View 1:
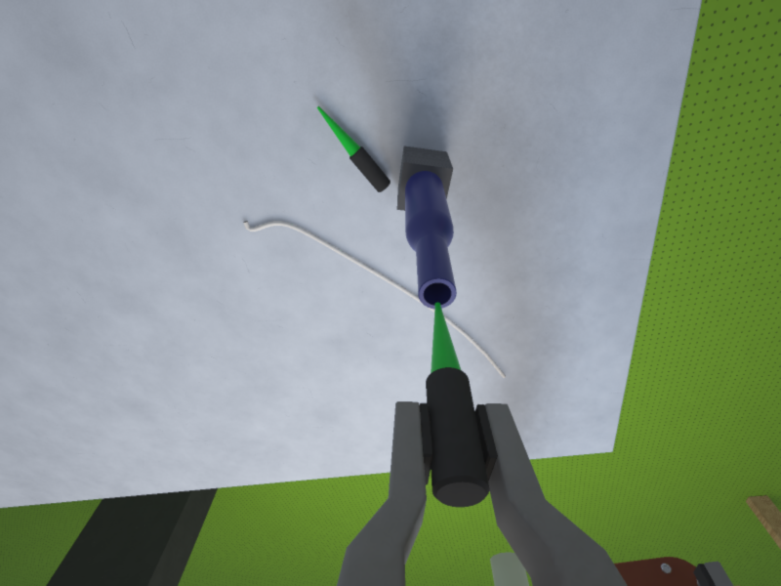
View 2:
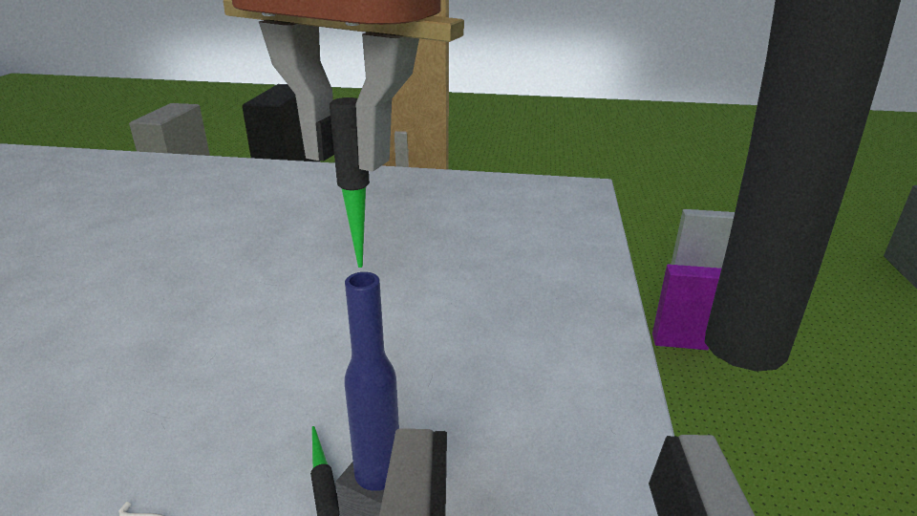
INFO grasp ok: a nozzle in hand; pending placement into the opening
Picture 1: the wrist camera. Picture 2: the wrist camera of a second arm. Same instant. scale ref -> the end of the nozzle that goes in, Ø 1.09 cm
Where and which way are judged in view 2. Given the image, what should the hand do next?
It's lined up and straight, so push it straight in.
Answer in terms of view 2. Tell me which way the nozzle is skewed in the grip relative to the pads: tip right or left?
Right
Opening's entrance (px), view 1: (437, 294)
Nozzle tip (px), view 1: (437, 304)
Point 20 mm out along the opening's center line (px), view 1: (441, 324)
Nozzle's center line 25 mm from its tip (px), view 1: (442, 346)
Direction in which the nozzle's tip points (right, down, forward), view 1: [0.03, -0.57, 0.82]
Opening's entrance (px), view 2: (362, 280)
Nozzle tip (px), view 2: (360, 266)
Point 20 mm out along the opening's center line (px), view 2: (359, 242)
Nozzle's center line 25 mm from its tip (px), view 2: (356, 218)
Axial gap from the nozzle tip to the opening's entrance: 7.4 mm
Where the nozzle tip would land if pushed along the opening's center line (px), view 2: (361, 280)
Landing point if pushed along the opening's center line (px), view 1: (436, 294)
